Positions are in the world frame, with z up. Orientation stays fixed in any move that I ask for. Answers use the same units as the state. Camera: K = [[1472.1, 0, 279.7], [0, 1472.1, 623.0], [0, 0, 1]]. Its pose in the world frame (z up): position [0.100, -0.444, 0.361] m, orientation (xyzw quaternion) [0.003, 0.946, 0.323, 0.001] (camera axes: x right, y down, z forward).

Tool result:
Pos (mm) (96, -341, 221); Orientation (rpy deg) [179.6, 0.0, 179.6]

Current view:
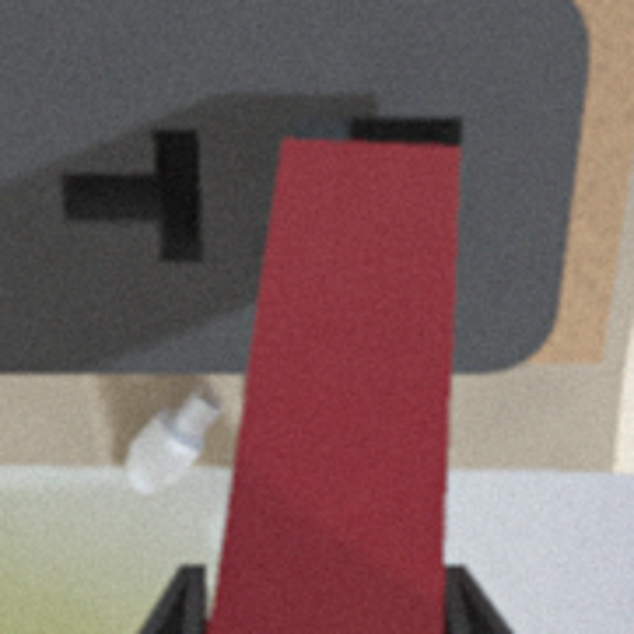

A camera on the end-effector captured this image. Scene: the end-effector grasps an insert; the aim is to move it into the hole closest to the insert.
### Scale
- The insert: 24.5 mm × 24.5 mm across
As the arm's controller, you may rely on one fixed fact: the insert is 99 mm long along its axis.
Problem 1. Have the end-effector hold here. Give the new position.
(96, -341, 221)
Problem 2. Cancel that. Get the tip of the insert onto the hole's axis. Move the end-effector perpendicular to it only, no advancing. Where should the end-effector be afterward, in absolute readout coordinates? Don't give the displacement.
(94, -337, 221)
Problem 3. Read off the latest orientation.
[179.6, 0.0, 179.6]
